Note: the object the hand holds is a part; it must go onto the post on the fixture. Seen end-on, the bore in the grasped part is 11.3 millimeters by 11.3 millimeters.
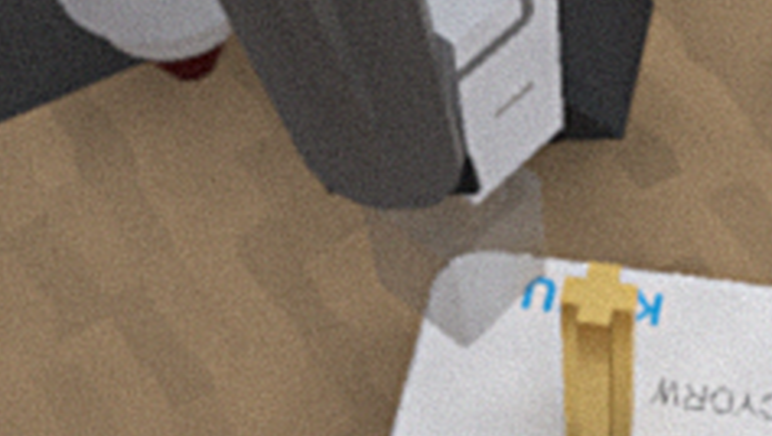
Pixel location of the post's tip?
(599, 293)
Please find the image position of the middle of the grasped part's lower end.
(463, 276)
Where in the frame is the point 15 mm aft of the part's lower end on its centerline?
(452, 211)
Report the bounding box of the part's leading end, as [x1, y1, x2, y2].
[375, 205, 550, 351]
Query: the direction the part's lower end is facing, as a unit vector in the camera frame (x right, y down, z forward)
[0.03, 0.44, 0.90]
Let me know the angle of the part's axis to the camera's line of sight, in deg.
35°
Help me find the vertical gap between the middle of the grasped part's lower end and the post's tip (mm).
7.9 mm
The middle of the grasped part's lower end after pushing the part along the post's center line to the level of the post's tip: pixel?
(467, 310)
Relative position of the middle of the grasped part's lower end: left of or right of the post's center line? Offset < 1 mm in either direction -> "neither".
left
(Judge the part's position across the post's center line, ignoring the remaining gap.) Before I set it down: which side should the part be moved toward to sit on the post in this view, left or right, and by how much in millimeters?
Right, 19.3 millimeters
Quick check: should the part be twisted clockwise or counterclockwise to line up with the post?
counterclockwise
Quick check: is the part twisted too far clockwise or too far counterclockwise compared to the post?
clockwise
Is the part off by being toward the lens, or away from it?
Toward the lens, 1.6 mm.
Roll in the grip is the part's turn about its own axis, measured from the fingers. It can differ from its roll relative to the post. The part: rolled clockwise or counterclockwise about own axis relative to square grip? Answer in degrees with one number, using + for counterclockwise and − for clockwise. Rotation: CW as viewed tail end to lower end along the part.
-32
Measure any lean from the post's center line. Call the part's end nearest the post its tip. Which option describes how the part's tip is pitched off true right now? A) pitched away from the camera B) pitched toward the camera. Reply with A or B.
A
